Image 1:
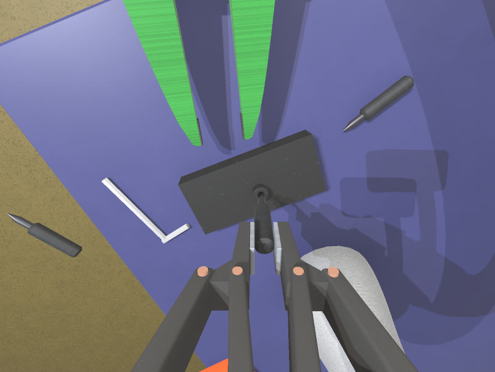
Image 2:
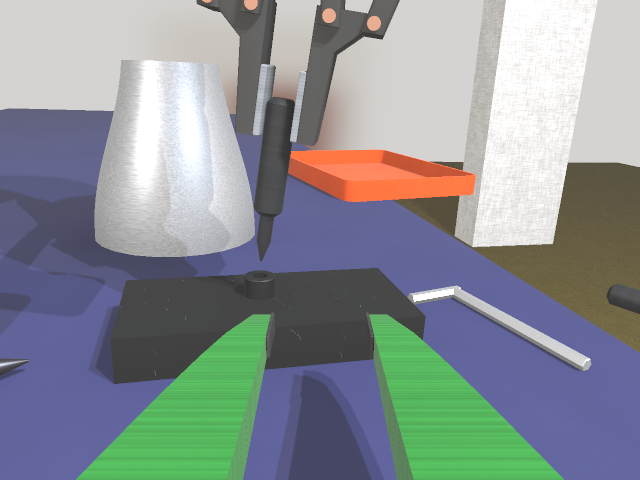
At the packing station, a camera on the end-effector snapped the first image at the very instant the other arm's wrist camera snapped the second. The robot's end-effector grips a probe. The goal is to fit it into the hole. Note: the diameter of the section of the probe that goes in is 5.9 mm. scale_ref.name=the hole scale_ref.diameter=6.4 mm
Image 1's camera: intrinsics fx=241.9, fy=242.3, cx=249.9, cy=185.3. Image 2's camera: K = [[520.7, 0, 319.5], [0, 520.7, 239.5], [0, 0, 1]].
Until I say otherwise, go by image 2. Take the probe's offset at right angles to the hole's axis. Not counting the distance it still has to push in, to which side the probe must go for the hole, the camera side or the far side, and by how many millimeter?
To the far side, 3.0 mm.
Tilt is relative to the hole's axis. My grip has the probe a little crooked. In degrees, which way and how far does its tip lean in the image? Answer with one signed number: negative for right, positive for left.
7°
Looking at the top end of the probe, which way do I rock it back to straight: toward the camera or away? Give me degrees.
Away from the camera, 2°
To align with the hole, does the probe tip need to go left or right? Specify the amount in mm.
Left, 0.3 mm
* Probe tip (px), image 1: [261, 196]
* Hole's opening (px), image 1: [261, 194]
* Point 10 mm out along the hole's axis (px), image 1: [262, 200]
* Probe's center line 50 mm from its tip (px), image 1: [263, 232]
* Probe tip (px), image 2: [260, 260]
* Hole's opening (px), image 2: [259, 275]
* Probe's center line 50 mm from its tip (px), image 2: [277, 138]
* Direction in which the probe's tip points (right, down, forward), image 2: [-0.16, 0.94, 0.31]
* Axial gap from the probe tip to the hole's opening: 7.5 mm
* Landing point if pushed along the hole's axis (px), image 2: [260, 278]
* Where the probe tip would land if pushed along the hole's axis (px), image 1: [260, 191]
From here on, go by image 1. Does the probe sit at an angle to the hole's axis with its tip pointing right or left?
Right
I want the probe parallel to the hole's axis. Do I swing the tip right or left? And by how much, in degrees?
Left, 7 deg
